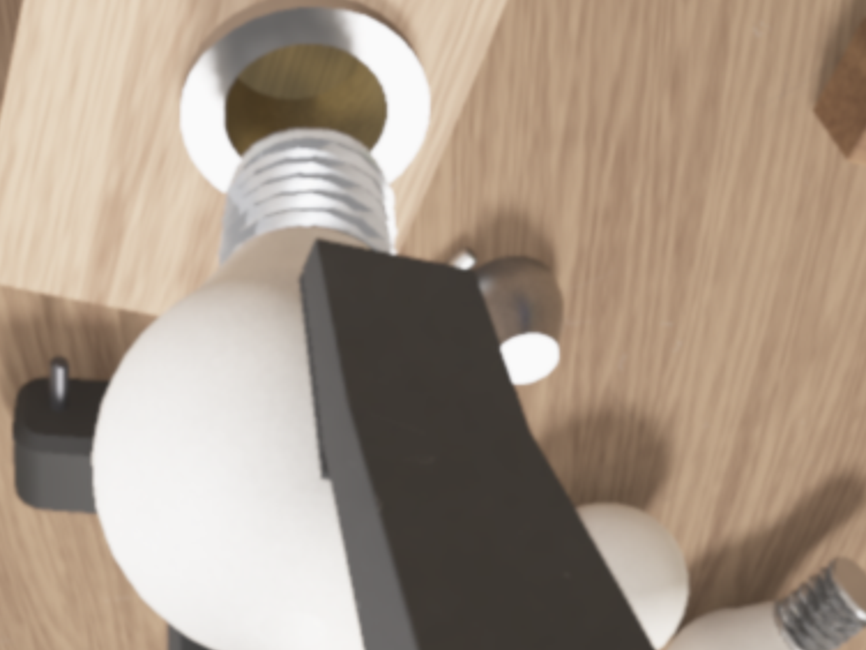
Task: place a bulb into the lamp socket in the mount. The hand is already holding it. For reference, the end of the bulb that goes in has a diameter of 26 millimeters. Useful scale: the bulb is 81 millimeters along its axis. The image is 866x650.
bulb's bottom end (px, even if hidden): (309, 193)
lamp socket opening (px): (305, 116)
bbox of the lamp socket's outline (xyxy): [222, 43, 389, 182]
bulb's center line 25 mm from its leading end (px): (306, 297)
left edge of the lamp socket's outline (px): (222, 126)
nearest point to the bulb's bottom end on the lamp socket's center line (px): (311, 162)
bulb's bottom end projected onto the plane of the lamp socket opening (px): (303, 146)
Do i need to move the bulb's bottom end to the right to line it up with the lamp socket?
yes
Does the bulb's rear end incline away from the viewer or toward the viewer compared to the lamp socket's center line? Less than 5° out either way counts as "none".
none
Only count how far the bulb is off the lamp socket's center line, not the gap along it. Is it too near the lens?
No
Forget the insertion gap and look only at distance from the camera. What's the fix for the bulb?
Move it toward the camera.
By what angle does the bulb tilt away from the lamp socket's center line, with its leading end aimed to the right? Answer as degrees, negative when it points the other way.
+5
